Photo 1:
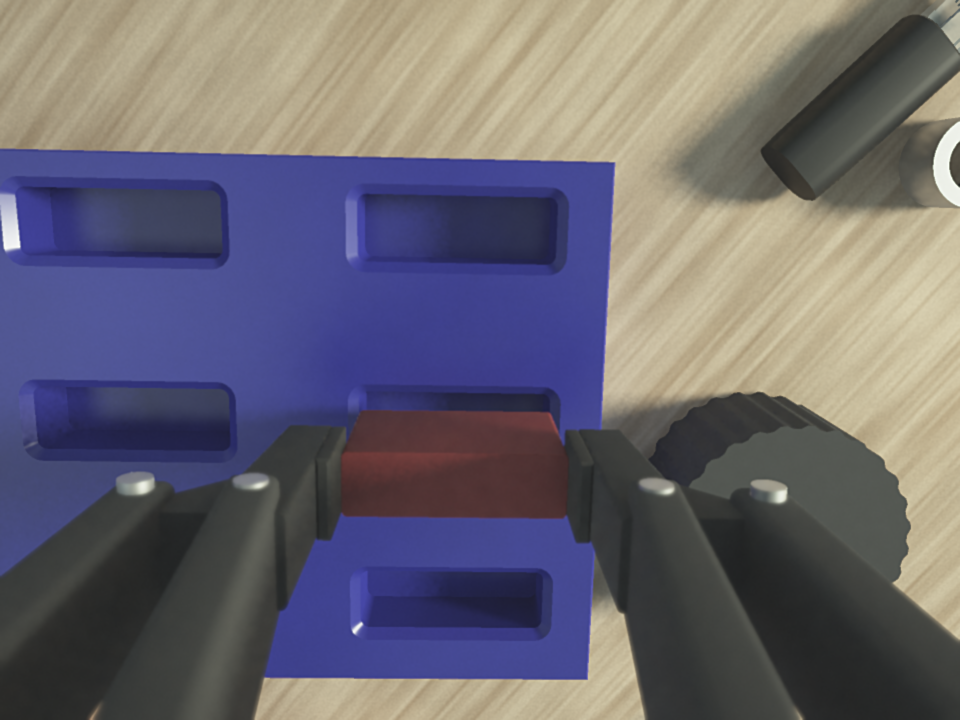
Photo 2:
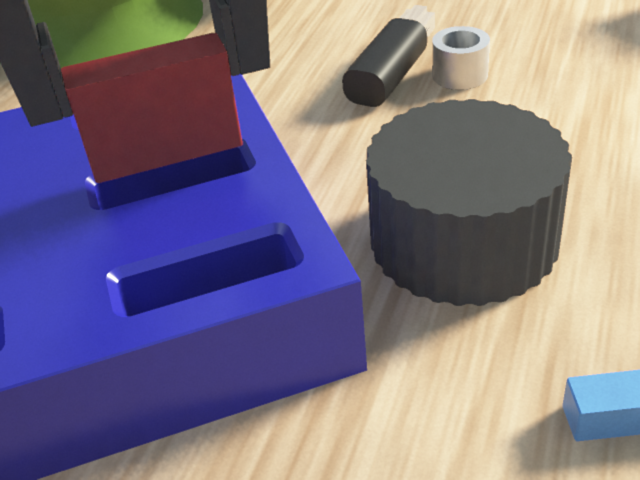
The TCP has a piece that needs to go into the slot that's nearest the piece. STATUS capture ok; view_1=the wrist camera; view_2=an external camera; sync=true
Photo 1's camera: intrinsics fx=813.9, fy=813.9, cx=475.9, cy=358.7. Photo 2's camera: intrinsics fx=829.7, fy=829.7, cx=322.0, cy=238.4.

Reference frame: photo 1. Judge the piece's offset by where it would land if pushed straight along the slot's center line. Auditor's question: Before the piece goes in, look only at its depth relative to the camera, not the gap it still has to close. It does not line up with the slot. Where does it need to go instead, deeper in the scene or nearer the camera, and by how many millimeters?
Nearer the camera, 1 mm

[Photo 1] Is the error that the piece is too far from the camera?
Yes
